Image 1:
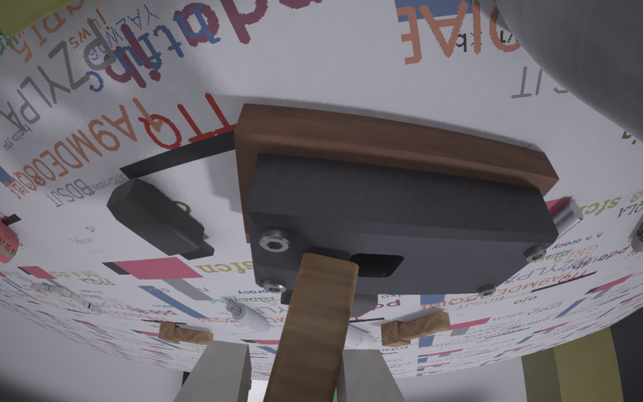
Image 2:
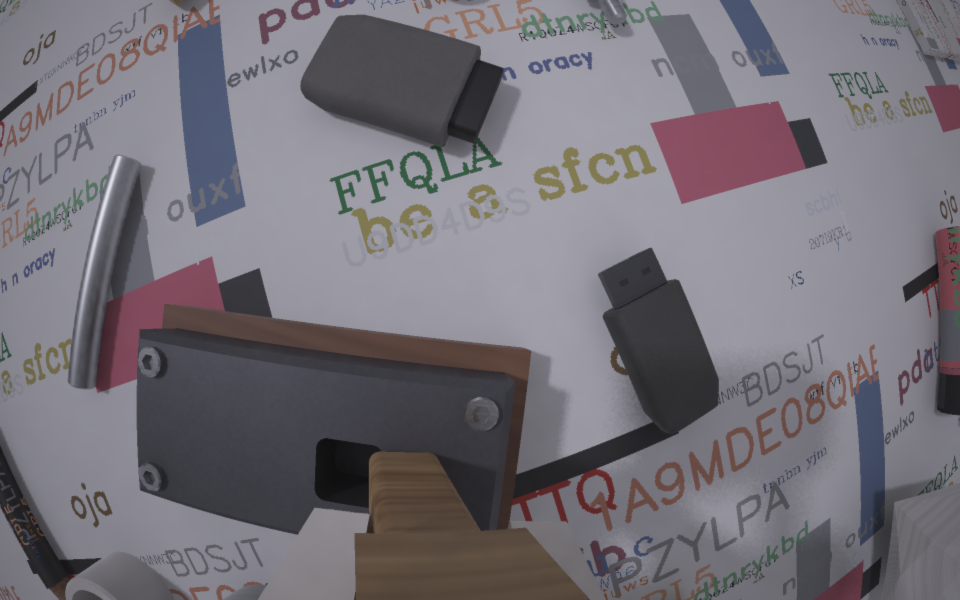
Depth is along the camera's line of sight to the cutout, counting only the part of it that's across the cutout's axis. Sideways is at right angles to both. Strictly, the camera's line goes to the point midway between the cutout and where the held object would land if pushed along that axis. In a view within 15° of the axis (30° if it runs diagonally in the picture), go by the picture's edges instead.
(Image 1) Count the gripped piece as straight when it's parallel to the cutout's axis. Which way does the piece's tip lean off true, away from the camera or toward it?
Away
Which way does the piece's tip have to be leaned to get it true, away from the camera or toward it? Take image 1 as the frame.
Toward
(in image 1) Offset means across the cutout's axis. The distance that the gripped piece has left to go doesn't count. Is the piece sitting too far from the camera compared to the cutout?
No
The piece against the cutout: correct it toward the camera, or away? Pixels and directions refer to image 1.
away
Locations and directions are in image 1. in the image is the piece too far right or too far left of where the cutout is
too far left
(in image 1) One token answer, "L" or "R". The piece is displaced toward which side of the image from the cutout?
L
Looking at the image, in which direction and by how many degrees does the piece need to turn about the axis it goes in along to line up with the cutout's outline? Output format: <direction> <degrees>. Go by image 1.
clockwise 3
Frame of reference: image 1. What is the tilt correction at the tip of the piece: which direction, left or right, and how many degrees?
Left, 11°
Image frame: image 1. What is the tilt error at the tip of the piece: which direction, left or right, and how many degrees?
Right, 11°
